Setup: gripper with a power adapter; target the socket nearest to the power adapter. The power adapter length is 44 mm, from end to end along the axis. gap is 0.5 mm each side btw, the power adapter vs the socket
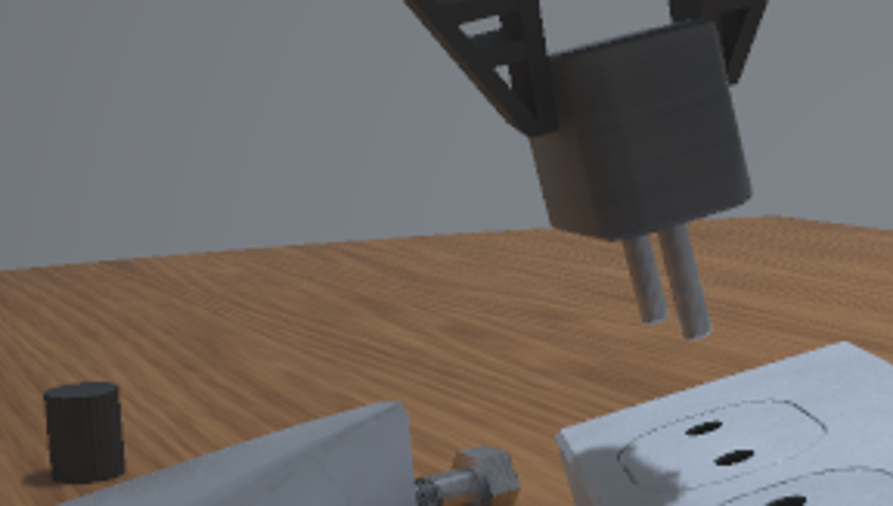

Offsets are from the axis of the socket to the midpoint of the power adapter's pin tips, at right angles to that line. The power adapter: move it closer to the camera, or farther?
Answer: Closer
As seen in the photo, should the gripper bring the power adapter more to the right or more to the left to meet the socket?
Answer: It should bring it more to the right.
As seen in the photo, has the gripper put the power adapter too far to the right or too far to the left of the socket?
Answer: It has put it too far to the left.
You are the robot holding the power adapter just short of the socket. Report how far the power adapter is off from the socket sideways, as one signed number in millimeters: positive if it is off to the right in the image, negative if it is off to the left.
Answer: -1.8 mm
